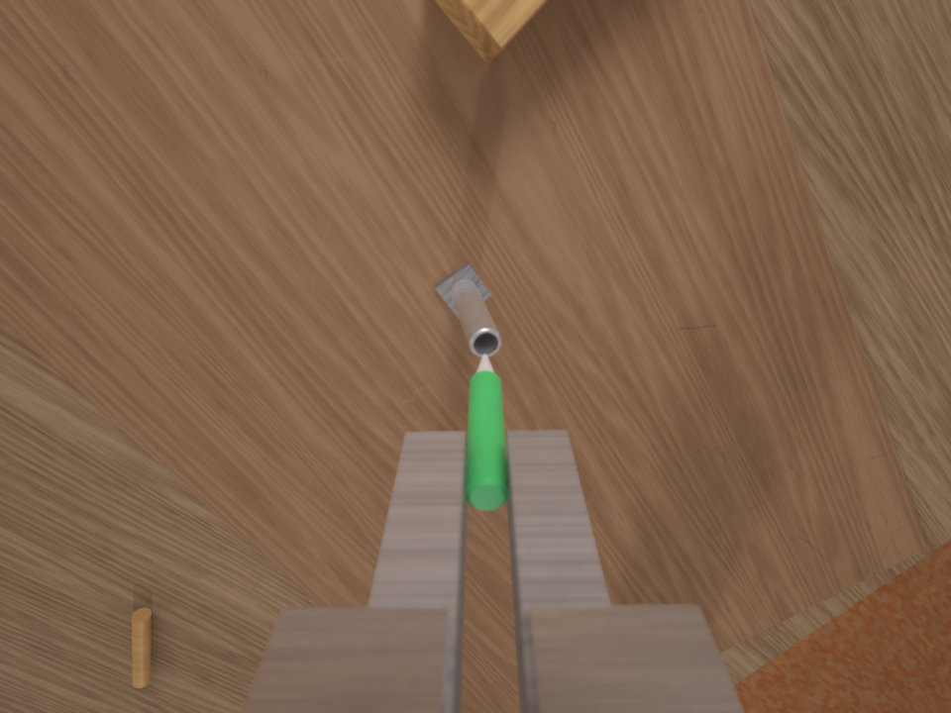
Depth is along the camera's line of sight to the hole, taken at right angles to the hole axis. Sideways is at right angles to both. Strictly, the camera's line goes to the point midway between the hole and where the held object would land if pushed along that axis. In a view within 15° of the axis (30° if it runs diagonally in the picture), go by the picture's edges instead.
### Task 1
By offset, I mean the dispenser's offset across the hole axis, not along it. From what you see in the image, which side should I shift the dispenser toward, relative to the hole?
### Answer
The right
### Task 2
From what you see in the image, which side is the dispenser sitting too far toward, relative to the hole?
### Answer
The left
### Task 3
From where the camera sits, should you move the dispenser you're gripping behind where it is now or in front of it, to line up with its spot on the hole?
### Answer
In front
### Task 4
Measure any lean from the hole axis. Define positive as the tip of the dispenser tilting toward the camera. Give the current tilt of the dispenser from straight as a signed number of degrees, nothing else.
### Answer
-5
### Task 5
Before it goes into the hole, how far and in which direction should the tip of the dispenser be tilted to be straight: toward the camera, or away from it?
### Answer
5° toward the camera
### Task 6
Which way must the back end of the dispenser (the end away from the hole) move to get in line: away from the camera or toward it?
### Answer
Away from the camera
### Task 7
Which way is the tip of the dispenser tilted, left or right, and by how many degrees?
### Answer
Right, 10 degrees
